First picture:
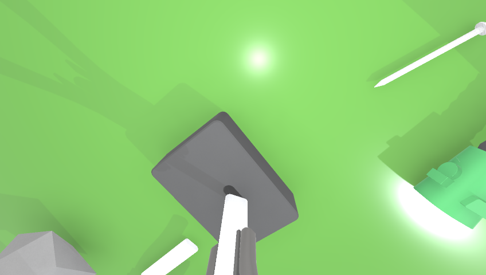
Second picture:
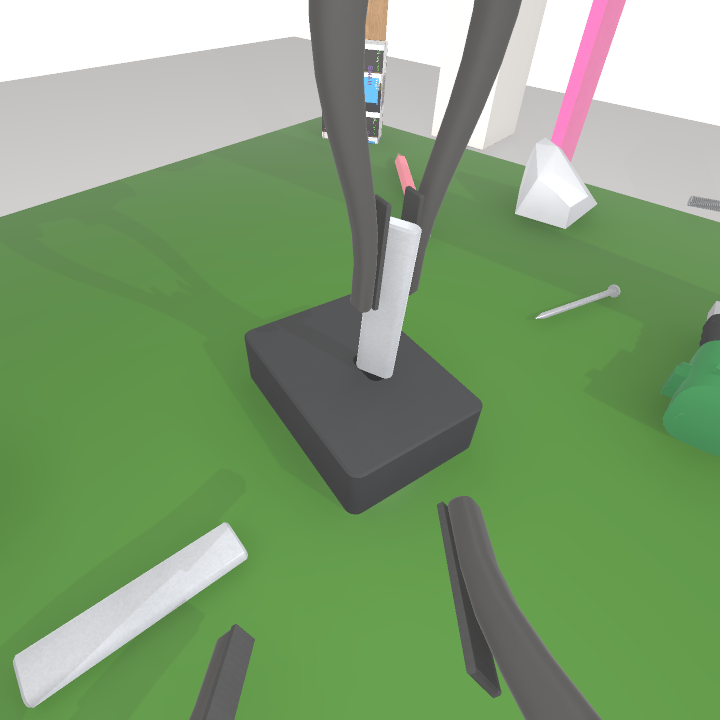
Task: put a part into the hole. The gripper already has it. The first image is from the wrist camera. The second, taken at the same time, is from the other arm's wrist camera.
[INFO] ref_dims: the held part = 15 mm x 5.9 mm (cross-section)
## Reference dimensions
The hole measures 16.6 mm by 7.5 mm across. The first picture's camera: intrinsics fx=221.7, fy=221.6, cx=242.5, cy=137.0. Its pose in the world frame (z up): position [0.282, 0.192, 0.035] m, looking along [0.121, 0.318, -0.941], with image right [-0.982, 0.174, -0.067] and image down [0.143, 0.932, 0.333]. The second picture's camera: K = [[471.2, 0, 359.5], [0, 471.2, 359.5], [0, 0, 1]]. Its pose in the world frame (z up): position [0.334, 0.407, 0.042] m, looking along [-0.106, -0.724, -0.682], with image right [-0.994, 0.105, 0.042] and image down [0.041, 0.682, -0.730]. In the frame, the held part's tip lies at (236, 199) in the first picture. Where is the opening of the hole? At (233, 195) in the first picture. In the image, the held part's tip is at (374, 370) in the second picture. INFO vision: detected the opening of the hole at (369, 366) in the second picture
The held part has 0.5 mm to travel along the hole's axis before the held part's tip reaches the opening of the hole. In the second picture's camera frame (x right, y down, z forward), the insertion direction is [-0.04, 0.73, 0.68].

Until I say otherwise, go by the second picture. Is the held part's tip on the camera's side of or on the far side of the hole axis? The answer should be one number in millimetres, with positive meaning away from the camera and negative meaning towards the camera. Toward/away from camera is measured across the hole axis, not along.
-2.4
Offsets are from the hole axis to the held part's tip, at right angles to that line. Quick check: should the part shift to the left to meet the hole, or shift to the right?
It should shift to the left.
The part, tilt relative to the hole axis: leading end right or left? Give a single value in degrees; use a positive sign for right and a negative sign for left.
-3.0
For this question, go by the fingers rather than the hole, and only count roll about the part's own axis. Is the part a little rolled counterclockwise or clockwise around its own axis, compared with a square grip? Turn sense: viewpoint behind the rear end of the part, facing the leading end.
counterclockwise
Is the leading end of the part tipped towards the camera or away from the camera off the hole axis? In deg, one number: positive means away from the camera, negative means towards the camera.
1.3
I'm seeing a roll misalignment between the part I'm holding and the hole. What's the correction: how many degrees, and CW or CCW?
31.2° CW
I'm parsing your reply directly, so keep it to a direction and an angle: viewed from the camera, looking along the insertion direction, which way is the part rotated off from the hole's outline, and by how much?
counterclockwise 31.2°
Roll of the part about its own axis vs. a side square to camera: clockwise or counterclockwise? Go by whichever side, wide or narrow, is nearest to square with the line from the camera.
clockwise
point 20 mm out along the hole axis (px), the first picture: (229, 215)
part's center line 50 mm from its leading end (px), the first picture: (231, 267)
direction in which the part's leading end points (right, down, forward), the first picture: [0.02, -0.36, 0.93]
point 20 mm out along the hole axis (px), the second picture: (372, 327)
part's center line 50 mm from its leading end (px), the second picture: (391, 262)
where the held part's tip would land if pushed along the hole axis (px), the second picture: (374, 371)
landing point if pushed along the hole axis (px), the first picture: (236, 198)
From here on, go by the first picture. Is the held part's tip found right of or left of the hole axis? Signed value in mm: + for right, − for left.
2.5
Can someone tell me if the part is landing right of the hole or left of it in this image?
It's landing right of it.
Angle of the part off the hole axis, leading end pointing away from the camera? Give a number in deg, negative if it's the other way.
-0.8
